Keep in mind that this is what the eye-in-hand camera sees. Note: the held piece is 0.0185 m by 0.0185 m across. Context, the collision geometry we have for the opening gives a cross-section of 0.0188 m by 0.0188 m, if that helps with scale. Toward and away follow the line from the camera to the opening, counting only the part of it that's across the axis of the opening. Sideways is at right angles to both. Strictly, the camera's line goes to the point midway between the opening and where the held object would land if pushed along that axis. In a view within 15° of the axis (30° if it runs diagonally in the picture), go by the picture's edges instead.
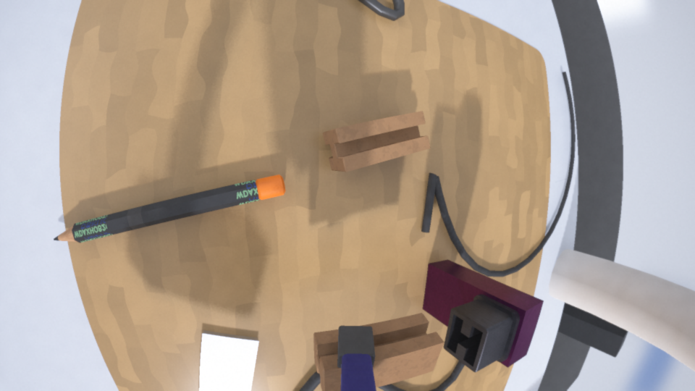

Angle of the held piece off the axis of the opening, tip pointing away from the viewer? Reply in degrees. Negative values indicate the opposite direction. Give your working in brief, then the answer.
Tip at (428, 341)
30 mm back along its center line: (359, 358)
If it were straight, that would be at (363, 361)
The difference has a component of 3.3 px away from the viewer
At about 0.95 px/mm, that's 3.3 / 0.95 = 3.5 mm
Its tail end leans asin(3.5 / 30) = 7° that way, so its tip points toward the viewer
So: -7
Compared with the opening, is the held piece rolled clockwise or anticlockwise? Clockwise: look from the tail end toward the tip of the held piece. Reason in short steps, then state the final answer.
Across its tip, its midline runs from (419, 328) to (438, 356)
Matched to the opening, that would run from (418, 331) to (439, 353)
So it's rolled about 12° clockwise
So: Clockwise
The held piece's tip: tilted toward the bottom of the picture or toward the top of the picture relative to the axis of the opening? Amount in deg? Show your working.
Tip at (428, 341)
30 mm back along its center line: (359, 358)
If it were straight, that would be at (363, 361)
The difference has a component of 3.8 px toward the top of the picture
At about 2.54 px/mm, that's 3.8 / 2.54 = 1.5 mm
Its tail end leans asin(1.5 / 30) = 3° that way, so its tip points toward the bottom of the picture
So: Down, 3 degrees
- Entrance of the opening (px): (463, 340)
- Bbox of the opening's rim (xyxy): [446, 316, 482, 364]
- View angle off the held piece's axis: 63 degrees
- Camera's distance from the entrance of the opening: 13.4 cm
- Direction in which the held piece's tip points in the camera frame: [0.96, -0.04, 0.26]
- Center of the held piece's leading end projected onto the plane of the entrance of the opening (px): (458, 330)
